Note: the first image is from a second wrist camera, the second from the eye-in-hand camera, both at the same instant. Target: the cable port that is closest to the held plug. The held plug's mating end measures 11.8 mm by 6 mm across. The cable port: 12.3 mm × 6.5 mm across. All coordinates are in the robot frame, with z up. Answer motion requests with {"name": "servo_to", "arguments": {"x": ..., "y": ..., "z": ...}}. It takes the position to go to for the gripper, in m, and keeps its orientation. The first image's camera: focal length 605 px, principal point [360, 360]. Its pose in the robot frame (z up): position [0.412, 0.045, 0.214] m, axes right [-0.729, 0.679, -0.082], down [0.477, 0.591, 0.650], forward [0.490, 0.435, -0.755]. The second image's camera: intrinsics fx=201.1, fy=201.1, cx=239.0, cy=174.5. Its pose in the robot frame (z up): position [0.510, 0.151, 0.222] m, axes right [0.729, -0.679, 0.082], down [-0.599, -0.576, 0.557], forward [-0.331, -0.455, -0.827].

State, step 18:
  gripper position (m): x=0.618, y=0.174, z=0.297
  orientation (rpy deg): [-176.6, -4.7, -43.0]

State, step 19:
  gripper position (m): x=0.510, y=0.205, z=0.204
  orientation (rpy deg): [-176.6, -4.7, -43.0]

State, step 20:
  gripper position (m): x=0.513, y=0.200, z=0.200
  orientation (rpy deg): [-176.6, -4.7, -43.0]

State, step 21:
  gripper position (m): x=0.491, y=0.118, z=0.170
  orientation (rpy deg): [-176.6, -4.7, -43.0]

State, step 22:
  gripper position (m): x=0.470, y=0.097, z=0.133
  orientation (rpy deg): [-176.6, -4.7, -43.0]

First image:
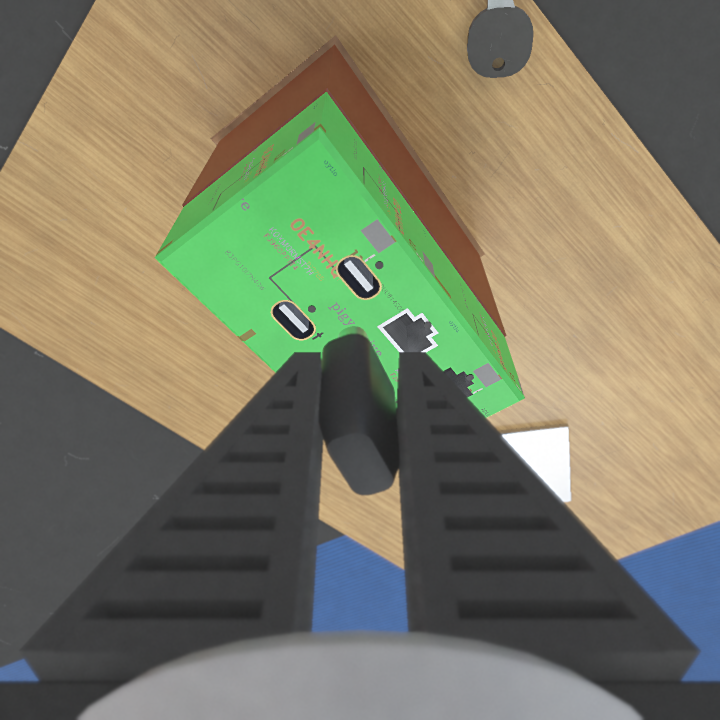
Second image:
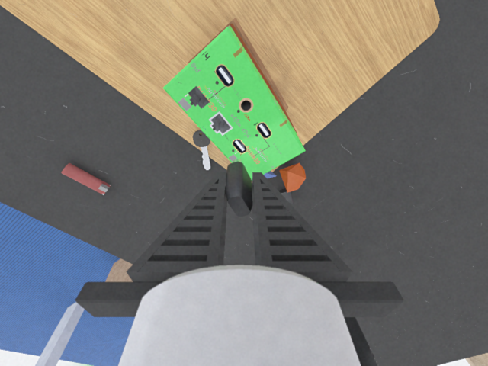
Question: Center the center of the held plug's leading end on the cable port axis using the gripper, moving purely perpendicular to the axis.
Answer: {"name": "servo_to", "arguments": {"x": 0.469, "y": 0.096, "z": 0.133}}

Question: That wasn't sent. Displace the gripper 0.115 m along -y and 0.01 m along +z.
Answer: {"name": "servo_to", "arguments": {"x": 0.470, "y": -0.018, "z": 0.143}}
